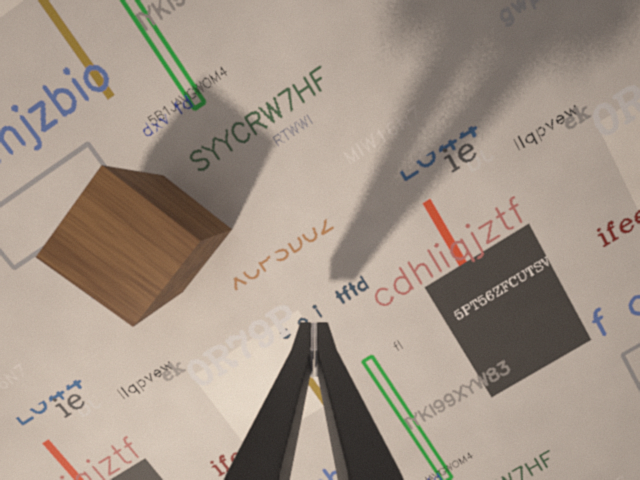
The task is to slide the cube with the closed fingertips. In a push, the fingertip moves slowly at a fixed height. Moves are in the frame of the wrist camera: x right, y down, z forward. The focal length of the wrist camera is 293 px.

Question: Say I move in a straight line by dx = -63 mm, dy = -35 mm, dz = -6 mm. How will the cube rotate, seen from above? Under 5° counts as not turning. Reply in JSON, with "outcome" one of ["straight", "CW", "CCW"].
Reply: {"outcome": "straight"}

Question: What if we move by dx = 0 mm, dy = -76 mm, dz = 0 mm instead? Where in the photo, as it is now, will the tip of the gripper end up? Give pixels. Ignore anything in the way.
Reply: (313, 148)

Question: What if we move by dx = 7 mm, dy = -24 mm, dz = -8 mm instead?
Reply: (331, 279)
